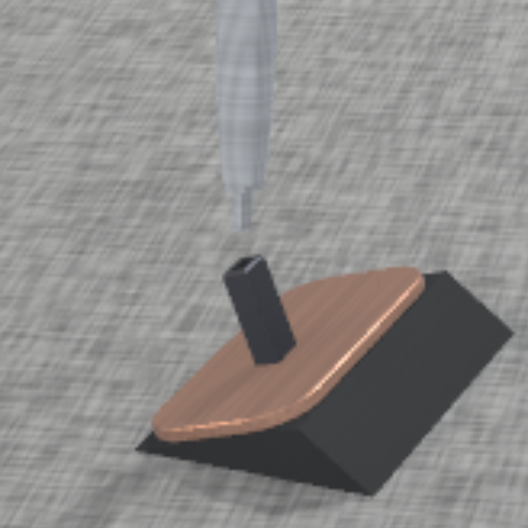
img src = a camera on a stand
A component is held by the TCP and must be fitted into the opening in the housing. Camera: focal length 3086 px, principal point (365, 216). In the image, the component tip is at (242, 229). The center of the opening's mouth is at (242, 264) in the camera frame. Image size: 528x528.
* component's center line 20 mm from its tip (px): (244, 106)
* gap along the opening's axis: 5 mm
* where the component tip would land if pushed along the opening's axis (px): (252, 257)

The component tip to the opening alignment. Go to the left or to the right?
left

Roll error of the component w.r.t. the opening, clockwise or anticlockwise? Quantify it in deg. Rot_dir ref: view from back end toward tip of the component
Can't tell exactly from this view: probably between 33.0 degrees clockwise and 32.0 degrees anticlockwise. I'd look again from closer, or from another side.

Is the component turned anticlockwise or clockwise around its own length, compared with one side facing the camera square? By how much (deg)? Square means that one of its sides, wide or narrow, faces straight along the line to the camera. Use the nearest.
Can't tell exactly from this view: somewhere between 60.0 degrees clockwise and 5.0 degrees anticlockwise. A closer look or another angle would help.
